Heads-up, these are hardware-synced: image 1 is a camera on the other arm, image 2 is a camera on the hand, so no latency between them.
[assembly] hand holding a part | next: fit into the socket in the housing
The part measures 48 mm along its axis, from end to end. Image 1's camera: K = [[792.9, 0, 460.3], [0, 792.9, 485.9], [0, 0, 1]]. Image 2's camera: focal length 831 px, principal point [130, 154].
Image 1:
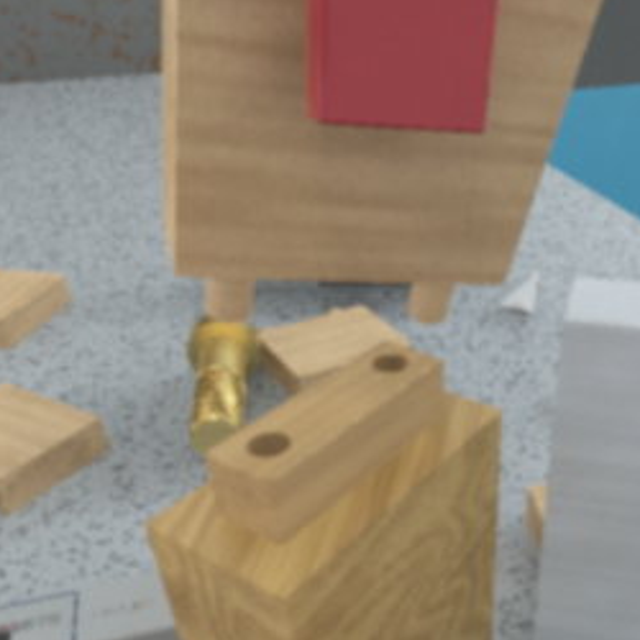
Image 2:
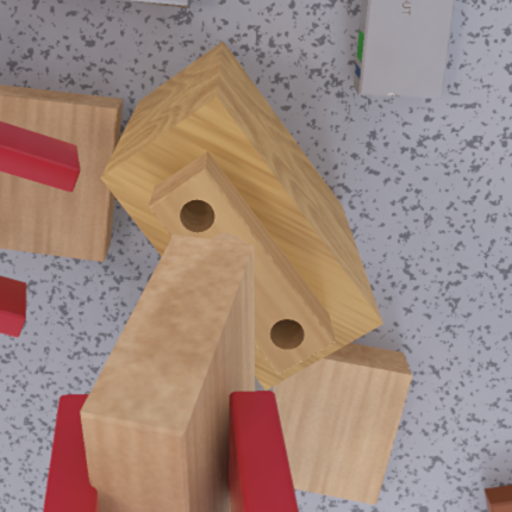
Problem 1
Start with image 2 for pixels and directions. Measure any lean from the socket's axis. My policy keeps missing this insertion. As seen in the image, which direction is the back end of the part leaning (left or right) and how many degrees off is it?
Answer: Left, 12 degrees
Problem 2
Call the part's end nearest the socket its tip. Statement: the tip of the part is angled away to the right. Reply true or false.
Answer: true
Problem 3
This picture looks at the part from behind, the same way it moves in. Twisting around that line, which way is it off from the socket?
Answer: Clockwise.
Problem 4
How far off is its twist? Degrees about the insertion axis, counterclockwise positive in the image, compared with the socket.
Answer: -35
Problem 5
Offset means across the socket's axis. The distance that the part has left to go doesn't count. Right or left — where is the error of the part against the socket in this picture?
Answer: Left
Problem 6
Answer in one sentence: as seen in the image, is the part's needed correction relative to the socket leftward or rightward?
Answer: Its needed correction is rightward.
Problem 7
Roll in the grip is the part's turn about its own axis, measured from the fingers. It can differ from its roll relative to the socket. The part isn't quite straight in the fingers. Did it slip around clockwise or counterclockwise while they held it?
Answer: It slipped around counterclockwise, 2 degrees.
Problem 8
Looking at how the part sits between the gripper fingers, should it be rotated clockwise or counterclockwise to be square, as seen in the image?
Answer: Clockwise
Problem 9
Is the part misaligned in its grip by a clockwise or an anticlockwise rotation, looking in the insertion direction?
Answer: Anticlockwise
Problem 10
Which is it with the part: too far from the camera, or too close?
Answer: Too far from the camera, 0.7 mm.
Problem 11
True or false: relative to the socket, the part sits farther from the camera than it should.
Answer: True
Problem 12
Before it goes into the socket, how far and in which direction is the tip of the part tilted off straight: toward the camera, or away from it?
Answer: 11° toward the camera
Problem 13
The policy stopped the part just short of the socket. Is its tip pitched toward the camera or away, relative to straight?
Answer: Its tip is pitched toward the camera.
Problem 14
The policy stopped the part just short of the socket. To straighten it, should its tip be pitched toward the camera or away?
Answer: Its tip should be pitched away from the camera.
